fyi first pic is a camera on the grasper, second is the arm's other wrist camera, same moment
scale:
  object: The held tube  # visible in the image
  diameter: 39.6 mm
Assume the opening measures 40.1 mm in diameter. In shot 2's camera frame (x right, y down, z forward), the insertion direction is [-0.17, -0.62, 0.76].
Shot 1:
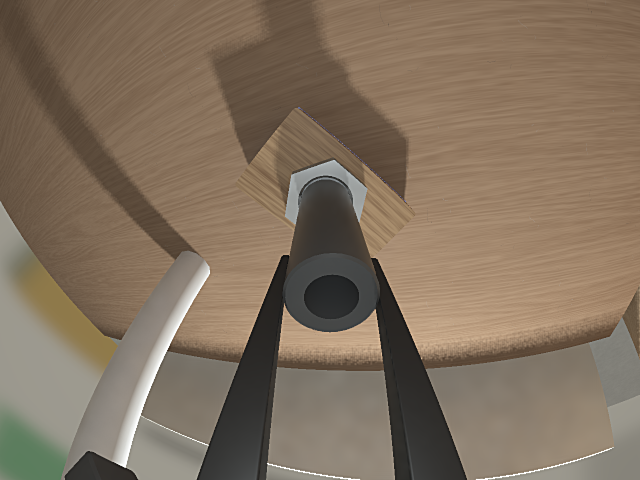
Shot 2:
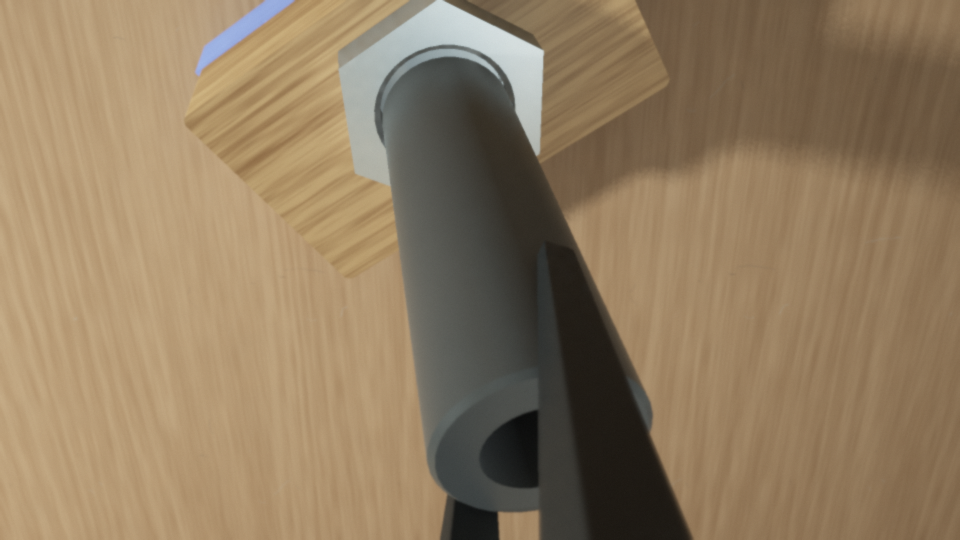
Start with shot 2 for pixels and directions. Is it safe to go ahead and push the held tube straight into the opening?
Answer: Yes. It's lined up and straight, so slide it straight in.
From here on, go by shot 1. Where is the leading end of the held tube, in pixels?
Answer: (325, 203)
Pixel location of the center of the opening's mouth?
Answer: (325, 202)
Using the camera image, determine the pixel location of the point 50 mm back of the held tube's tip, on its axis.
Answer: (327, 228)
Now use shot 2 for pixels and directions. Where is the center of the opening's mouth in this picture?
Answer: (445, 114)
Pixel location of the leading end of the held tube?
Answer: (447, 119)
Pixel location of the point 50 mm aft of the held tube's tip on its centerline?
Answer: (473, 210)
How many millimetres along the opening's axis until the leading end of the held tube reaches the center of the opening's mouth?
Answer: 3.4 mm
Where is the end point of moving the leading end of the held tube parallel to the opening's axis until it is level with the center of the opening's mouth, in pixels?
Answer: (445, 114)
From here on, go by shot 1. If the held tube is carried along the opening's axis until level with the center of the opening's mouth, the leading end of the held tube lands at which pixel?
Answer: (325, 202)
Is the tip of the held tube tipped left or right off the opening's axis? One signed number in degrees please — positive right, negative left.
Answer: 0
